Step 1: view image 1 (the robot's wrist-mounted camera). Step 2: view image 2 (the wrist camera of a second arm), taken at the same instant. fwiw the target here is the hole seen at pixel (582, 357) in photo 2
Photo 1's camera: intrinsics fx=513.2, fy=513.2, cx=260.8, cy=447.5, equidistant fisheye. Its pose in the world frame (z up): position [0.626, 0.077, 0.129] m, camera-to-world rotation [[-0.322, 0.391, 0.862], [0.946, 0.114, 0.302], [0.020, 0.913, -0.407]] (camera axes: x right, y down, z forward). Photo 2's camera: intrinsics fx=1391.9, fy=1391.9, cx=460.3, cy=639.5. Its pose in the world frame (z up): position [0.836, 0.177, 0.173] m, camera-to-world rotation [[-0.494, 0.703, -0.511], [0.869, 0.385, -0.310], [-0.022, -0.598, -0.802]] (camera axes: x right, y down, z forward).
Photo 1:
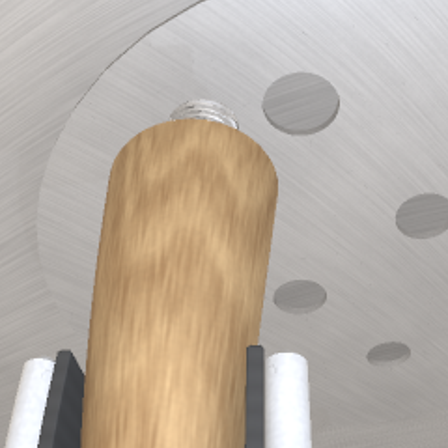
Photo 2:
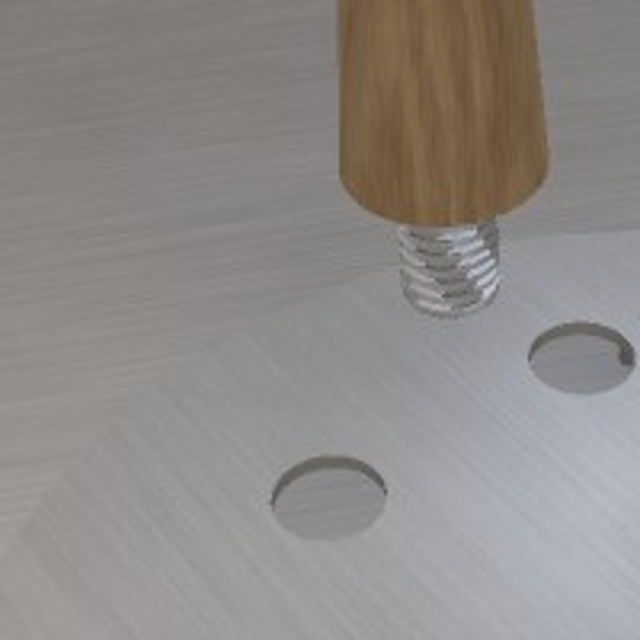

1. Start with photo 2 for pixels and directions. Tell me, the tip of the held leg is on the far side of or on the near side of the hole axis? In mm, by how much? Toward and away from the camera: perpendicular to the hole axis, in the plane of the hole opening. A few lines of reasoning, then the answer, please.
Photo 2: tip at (451, 288), hole at (582, 357)
Photo 1: tip at (202, 128), hole at (301, 104)
Let g be the gap along the axis, d the offset away from photo 2's camera, and s the offset to the right in photo 2
s ≈ -21.2 mm
In photo 2 it looks 9.8 mm out along the axis: 0.75 g + 0.66 d + 0.04 s = 9.8
In photo 1 it looks 1.5 mm out along the axis: 0.47 g - 0.88 d + 0.03 s = 1.5
Solving: g = 11.1 mm, d = 3.5 mm
Answer: far side, 3.5 mm
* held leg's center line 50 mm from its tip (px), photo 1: (177, 301)
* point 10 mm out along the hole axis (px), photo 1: (304, 125)
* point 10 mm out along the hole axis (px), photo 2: (585, 309)
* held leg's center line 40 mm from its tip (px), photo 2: (437, 52)
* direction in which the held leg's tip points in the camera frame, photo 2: [0.04, 0.60, 0.80]
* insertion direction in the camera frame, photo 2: [0.02, 0.60, 0.80]
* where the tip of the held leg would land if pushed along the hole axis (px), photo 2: (453, 342)
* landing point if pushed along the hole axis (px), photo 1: (205, 105)
